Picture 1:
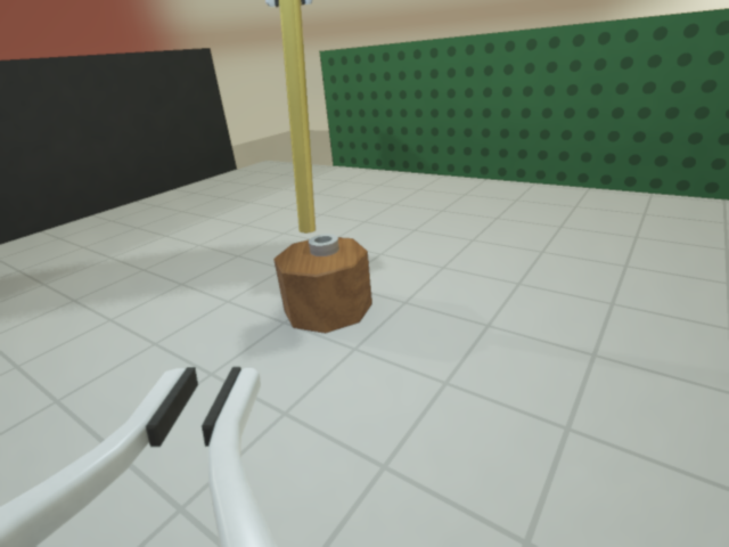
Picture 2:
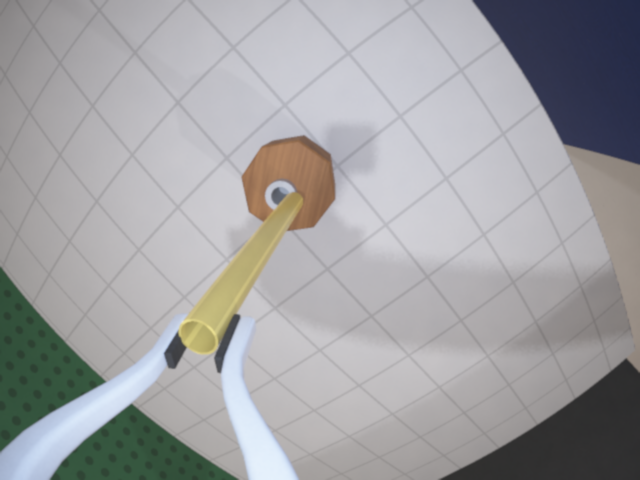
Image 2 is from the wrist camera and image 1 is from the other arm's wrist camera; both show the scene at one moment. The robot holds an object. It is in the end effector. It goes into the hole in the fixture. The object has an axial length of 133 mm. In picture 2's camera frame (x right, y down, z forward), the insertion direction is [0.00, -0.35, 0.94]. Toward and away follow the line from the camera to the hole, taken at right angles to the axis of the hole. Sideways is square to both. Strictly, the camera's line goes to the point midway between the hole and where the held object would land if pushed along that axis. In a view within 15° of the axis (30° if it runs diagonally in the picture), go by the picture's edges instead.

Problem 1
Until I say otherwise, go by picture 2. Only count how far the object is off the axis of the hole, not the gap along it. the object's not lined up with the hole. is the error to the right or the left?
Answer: to the right
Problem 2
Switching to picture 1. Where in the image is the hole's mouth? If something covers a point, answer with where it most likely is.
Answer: (323, 239)
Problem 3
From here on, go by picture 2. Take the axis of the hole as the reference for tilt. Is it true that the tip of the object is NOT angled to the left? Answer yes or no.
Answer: yes
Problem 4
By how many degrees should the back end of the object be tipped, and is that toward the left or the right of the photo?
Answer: 4°, toward the right.
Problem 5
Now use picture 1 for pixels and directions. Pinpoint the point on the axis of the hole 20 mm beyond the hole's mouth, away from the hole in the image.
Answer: (319, 209)
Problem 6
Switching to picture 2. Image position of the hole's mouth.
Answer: (280, 196)
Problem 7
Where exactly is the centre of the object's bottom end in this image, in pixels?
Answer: (293, 201)
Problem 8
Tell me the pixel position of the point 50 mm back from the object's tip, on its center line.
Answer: (273, 228)
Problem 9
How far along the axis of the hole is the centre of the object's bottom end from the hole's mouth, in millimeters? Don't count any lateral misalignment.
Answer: 7.6 mm
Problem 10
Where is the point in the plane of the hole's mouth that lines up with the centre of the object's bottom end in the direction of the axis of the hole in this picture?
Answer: (295, 198)
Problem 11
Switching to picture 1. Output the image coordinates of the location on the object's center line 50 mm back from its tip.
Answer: (301, 148)
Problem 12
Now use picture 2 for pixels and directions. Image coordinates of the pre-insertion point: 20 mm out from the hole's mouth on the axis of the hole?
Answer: (275, 205)
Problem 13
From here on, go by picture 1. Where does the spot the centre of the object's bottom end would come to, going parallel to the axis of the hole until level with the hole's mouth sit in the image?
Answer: (309, 241)
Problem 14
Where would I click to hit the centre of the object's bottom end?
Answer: (307, 230)
